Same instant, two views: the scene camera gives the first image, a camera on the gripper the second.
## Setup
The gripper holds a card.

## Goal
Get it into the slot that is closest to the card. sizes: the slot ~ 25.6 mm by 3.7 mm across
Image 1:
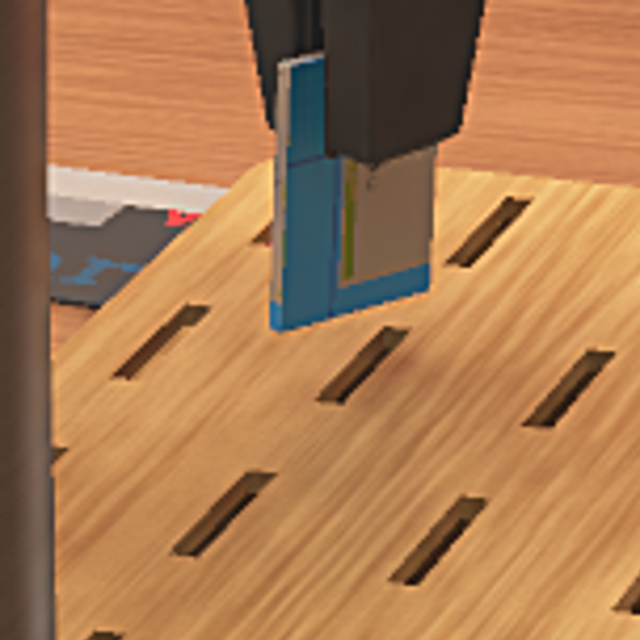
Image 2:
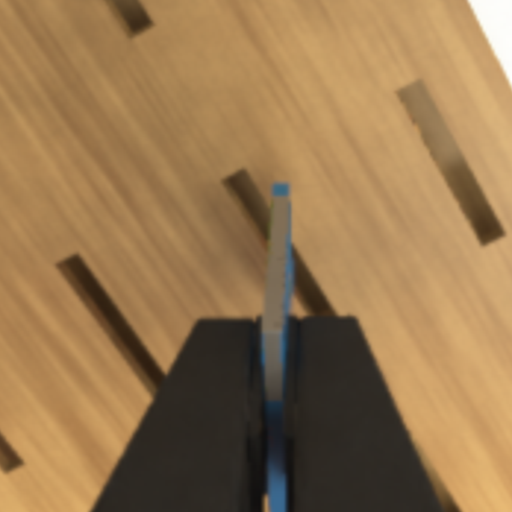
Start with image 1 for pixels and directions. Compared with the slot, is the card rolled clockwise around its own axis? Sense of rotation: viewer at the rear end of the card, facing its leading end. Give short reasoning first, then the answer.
Across its leading end, its midline runs from (274, 332) to (424, 289)
Matched to the slot, that would run from (315, 342) to (383, 279)
So it's rolled about 28° clockwise
Answer: Yes
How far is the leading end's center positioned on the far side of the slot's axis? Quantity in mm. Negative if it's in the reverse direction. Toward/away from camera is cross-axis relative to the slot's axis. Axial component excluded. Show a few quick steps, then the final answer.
Image 1: leading end at (350, 310), slot at (363, 365)
Image 2: leading end at (284, 265), slot at (280, 249)
Let g be the gap along the axis, d the offset away from image 1's camera, and s the offset to the right in image 1
s ≈ -1.6 mm
In image 1 it looks 6.4 mm out along the axis: 0.93 g + 0.36 d = 6.4
In image 2 it looks 0.5 mm across the axis (right is positive): 0.78 d - 0.63 s = 0.5
Solving: g = 7.1 mm, d = -0.7 mm
Answer: -0.7
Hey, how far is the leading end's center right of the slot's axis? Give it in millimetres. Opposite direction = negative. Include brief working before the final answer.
Leading end at (350, 310), slot at (363, 365)
Gap along the axis ≈ 7.1 mm
Pushed straight in, it lands at (350, 367)
Its miss has a component of 13.1 px left
Scale that way ≈ 8.4 px/mm
Offset = 13.1 / 8.4 = 1.6 mm
Answer: -1.6
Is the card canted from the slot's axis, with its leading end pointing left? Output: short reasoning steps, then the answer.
Leading end at (350, 310)
10 mm back along its center line: (353, 228)
If it were straight, that would be at (350, 229)
The difference has a component of 3.4 px right
At about 8.52 px/mm, that's 3.4 / 8.52 = 0.4 mm
Its rear end leans asin(0.4 / 10) = 2° that way, so its leading end points left
Answer: Yes
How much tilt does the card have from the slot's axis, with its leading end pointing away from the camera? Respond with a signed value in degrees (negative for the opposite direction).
-1
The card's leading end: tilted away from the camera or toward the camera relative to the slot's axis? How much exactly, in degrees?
Toward, 1°
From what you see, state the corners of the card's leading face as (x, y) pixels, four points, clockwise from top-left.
(268, 329), (418, 287), (430, 291), (280, 334)
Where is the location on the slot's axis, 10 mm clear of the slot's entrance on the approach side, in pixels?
(363, 284)
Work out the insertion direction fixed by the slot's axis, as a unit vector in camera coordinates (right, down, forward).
[0.04, 0.83, 0.55]
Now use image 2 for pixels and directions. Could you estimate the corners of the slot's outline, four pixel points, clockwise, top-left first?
(219, 180), (244, 167), (338, 315), (314, 326)
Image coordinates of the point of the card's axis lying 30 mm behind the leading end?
(276, 417)
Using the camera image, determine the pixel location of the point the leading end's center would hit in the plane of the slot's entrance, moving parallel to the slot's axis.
(285, 239)
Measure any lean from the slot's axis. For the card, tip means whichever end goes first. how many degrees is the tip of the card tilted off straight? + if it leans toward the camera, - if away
+3°
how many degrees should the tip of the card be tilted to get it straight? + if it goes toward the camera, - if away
-3°
